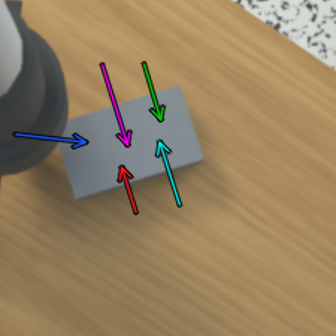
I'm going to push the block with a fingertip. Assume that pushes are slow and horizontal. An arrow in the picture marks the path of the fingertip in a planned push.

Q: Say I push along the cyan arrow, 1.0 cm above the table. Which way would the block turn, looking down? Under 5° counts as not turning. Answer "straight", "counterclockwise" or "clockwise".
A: counterclockwise
